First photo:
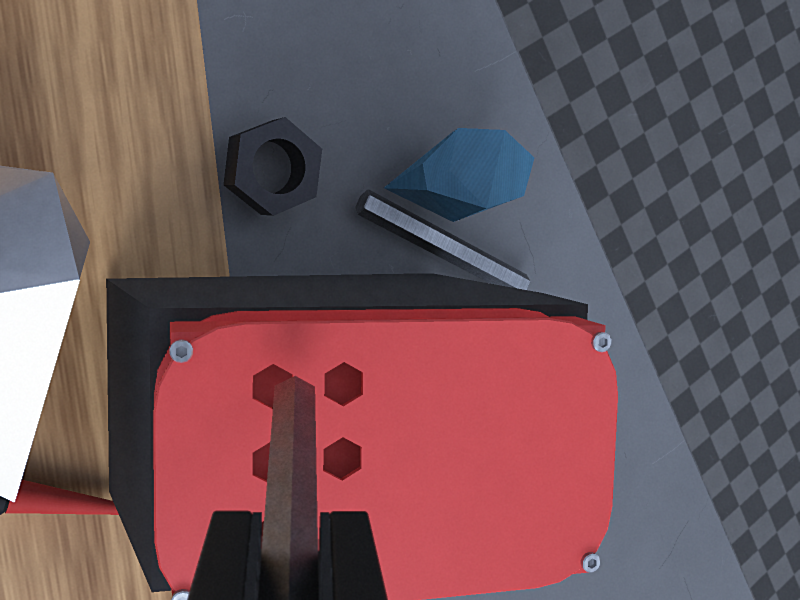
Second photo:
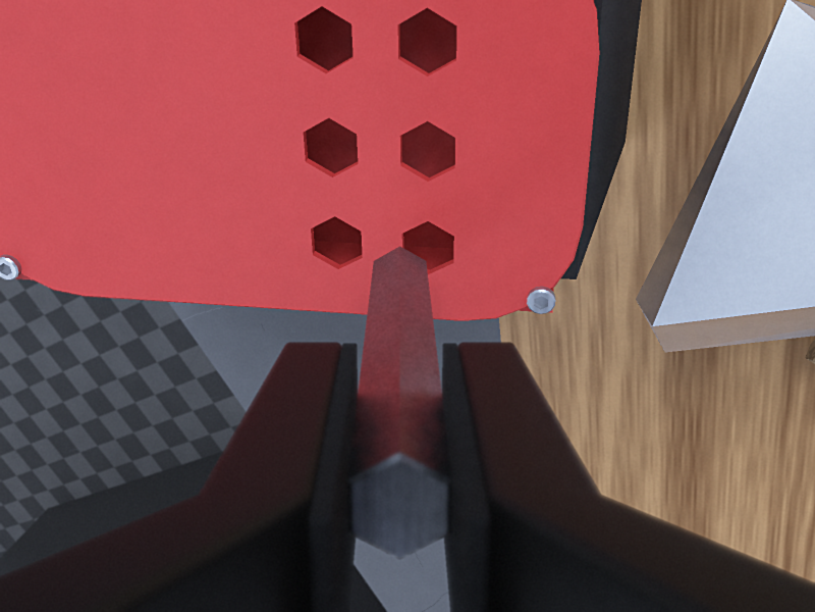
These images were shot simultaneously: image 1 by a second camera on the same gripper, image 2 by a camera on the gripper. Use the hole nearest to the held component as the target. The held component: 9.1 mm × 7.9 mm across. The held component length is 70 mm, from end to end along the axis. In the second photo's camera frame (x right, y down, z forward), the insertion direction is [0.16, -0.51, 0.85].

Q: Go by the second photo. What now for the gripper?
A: Swing the held component's back end 4.8° left and 16.1° farther from the camera, pivoting on its tip. Shift the held component 3.0 mm right and 0.9 mm closer to the camera. Then guide it straight in.
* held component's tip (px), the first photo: [294, 395]
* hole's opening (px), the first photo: [272, 386]
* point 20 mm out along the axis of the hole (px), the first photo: [286, 409]
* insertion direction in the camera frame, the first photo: [-0.26, -0.11, 0.96]
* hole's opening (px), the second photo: [428, 248]
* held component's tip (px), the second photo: [399, 275]
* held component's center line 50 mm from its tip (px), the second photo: [399, 405]
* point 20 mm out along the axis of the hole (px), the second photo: [409, 312]
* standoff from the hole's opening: 9.2 mm
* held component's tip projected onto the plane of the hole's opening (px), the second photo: [408, 247]
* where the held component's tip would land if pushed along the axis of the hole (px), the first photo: [288, 385]
